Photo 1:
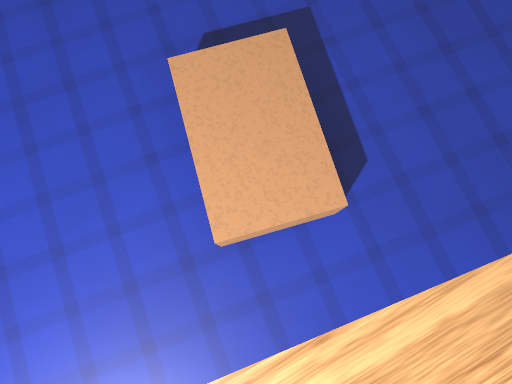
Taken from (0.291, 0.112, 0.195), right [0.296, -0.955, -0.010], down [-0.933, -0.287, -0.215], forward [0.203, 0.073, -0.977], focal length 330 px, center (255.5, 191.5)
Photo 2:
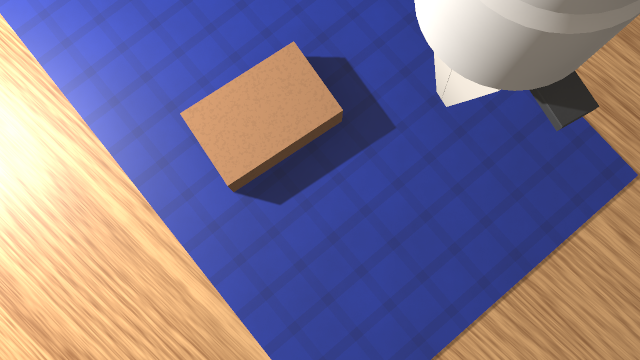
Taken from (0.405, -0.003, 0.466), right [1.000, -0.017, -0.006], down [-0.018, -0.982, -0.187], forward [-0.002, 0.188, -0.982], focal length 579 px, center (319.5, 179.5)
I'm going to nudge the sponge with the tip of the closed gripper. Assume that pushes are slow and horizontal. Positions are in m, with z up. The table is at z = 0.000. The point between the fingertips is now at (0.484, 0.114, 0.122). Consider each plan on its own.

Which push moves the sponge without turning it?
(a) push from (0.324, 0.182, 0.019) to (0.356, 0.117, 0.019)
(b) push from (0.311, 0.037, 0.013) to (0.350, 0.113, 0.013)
(b)

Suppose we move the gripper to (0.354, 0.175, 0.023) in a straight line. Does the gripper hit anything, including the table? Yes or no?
Yes

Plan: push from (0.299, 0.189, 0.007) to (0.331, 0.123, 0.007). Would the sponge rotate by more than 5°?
Yes

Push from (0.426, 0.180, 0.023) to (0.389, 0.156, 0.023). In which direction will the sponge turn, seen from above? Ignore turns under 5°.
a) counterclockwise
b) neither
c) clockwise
b

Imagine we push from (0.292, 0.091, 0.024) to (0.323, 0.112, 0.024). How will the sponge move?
It slides along with almost no turn.

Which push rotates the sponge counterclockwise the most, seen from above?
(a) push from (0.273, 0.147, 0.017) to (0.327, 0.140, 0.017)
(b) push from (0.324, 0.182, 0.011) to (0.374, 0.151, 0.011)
(a)
